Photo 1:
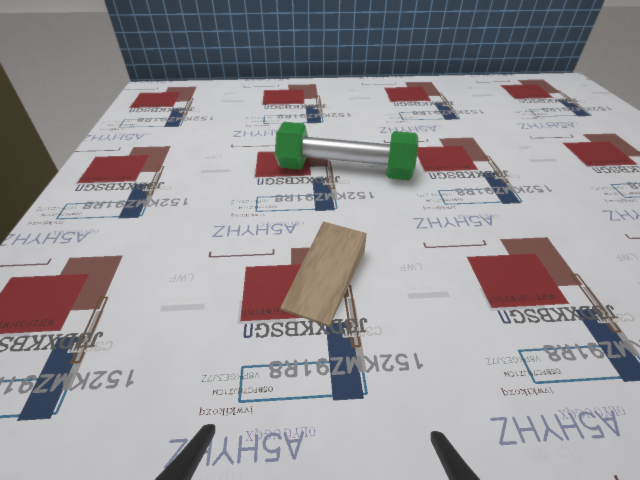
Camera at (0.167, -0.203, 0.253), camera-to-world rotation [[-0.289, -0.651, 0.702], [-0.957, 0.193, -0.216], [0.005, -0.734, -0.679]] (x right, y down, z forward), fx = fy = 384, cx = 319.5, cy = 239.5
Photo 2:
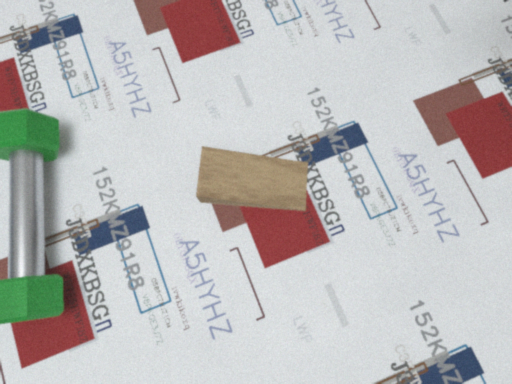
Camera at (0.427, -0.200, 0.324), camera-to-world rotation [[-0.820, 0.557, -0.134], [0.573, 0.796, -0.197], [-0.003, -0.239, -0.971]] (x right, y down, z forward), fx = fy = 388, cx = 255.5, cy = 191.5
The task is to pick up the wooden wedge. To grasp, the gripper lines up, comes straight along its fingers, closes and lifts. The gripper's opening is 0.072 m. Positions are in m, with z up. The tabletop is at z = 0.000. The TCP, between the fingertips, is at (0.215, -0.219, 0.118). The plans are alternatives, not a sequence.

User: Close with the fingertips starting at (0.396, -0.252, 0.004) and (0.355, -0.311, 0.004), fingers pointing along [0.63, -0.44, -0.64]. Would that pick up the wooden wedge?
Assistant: Yes.

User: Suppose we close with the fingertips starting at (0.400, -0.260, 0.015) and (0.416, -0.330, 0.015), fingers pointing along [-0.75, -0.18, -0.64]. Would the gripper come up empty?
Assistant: Yes.

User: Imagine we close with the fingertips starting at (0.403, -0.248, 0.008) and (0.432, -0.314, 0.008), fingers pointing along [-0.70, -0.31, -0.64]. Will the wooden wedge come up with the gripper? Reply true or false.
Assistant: false

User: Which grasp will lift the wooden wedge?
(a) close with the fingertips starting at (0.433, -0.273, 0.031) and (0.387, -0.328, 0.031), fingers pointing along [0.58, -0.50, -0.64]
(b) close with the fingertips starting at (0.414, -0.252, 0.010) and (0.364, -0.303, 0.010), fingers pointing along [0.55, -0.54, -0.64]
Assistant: (b)

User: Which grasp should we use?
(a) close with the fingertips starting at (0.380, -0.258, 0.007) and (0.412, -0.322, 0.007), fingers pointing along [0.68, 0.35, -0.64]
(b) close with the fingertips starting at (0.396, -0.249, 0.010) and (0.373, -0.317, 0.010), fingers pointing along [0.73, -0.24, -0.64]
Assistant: (b)

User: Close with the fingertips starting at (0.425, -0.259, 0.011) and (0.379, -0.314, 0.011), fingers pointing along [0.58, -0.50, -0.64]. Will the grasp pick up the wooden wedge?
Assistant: Yes.

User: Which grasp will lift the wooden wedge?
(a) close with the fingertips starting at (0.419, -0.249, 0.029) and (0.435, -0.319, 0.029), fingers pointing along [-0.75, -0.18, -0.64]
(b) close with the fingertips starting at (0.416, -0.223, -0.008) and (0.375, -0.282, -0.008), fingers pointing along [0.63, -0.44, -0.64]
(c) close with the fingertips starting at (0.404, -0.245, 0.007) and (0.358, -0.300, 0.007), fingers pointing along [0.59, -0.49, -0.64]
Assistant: (c)

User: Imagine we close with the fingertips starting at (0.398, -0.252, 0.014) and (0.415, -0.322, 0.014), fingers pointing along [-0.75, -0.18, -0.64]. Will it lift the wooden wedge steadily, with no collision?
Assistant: No.

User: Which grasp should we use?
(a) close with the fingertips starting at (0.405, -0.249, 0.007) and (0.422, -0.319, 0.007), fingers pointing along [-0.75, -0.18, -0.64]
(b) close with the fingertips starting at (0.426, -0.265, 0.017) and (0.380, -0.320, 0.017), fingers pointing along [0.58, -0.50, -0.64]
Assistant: (b)

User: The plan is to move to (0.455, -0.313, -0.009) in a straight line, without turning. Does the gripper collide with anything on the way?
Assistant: Yes.
